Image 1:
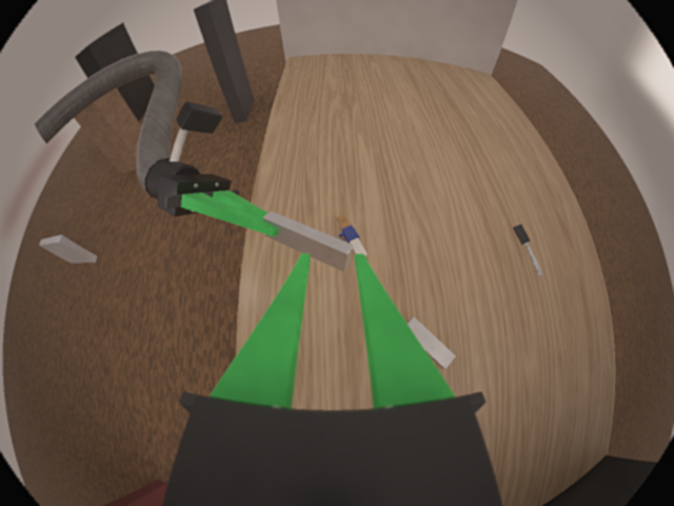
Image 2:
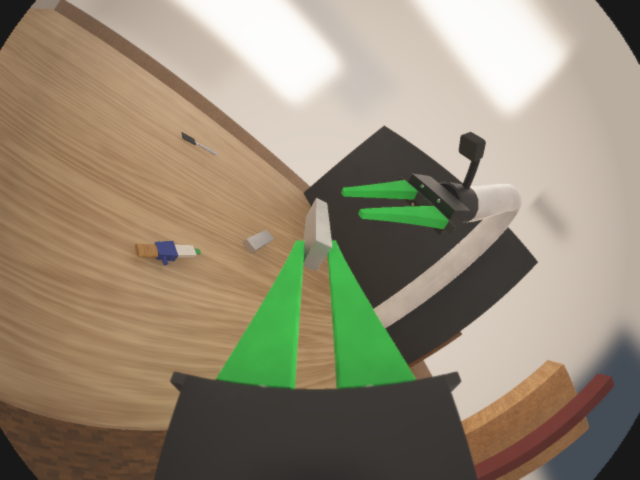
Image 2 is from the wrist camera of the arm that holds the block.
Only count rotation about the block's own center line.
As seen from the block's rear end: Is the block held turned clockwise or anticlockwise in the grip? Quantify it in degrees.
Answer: 27 degrees clockwise
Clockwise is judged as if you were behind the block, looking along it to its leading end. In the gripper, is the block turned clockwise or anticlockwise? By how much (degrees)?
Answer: 27 degrees clockwise
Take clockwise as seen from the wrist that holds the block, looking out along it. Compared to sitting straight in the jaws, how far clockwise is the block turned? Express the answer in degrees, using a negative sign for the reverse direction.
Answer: 27
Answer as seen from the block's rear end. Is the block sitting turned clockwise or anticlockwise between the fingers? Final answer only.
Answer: Clockwise
